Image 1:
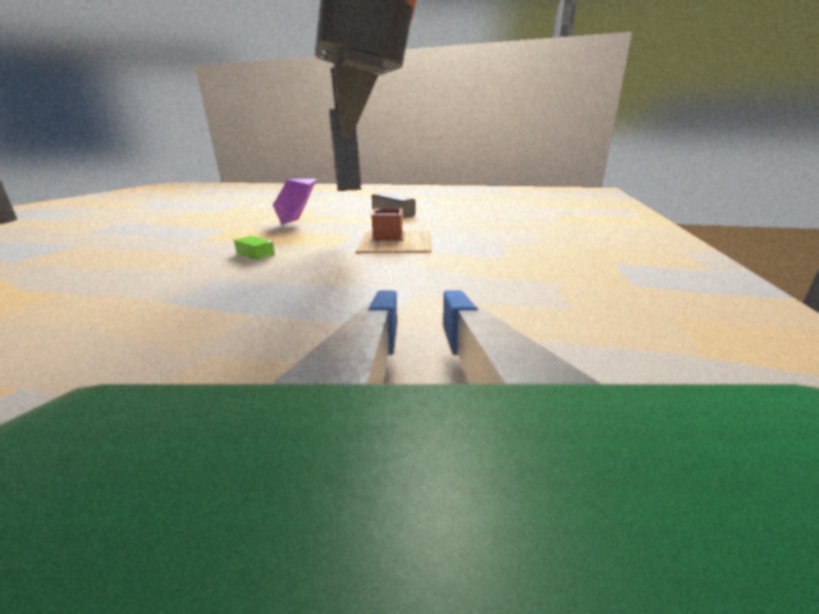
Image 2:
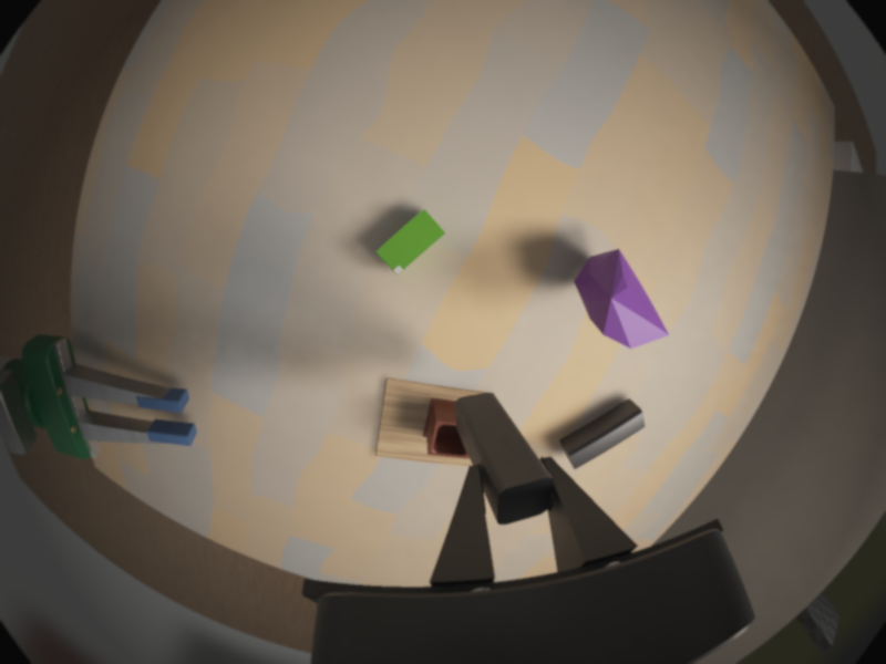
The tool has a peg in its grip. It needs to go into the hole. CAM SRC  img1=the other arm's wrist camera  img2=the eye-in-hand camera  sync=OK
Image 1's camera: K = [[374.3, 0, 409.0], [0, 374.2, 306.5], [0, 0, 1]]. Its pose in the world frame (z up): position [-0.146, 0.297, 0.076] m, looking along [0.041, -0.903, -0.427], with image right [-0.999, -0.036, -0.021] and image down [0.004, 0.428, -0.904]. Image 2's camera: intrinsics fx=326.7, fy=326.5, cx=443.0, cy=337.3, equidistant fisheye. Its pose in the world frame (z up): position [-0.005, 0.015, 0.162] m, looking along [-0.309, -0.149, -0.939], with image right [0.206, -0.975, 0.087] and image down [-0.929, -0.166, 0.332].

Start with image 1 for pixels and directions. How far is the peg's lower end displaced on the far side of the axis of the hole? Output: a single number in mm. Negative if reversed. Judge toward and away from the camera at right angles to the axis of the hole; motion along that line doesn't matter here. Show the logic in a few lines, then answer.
Image 1: leading end at (349, 191), hole at (387, 211)
Image 2: leading end at (475, 412), hole at (453, 441)
Let g be the gap along the axis, d the offset away from image 1's camera, and s the offset to the right in image 1
s ≈ -30.9 mm
In image 1 it looks 18.1 mm out along the axis: 0.98 g + 0.19 d + 0.01 s = 18.1
In image 2 it looks 13.3 mm across the axis (right is positive): 0.98 d - 0.22 s = 13.3
Solving: g = 17.5 mm, d = 6.6 mm
Answer: 6.6

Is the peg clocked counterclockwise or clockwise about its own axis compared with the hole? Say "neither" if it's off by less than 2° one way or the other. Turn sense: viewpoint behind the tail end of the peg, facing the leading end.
counterclockwise

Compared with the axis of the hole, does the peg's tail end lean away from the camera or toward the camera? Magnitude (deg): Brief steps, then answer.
If it were straight, the peg would be seen about 82° from end-on
It's seen about 88° from end-on
Its tail end leans 88 - 82 = 6° away from the camera, so its leading end points toward the camera
Answer: 6° away
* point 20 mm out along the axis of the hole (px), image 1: (386, 187)
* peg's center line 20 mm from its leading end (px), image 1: (346, 165)
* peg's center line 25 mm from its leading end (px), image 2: (492, 442)
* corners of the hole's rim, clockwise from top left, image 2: (438, 424), (475, 428), (466, 456), (431, 453)
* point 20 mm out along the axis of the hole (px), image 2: (457, 463)
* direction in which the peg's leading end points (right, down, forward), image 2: [-0.19, -0.32, 0.93]
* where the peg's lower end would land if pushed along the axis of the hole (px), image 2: (470, 394)
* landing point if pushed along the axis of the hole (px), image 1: (351, 211)
